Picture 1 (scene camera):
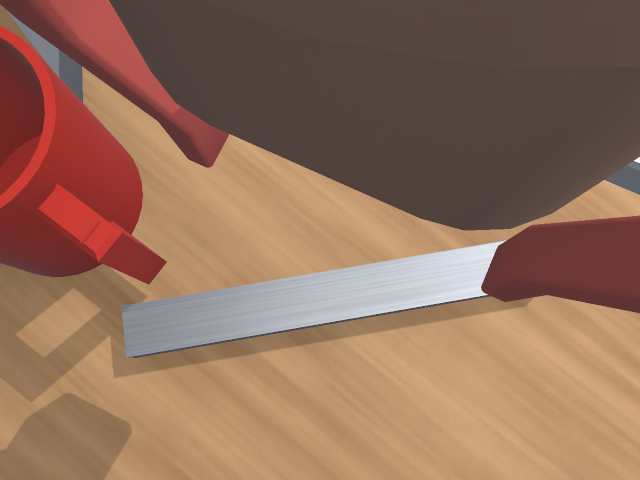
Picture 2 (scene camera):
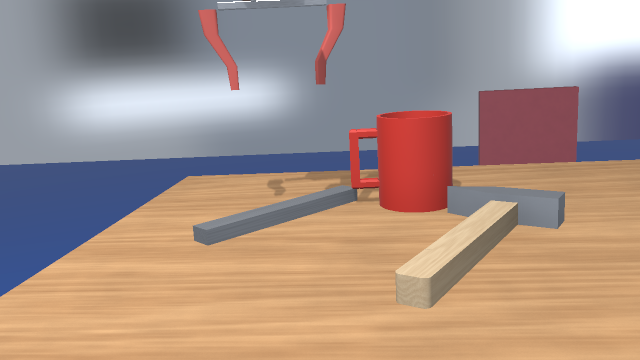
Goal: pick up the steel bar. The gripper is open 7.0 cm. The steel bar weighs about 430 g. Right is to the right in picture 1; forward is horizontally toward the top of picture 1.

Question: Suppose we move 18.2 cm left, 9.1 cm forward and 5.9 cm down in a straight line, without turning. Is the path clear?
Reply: No.
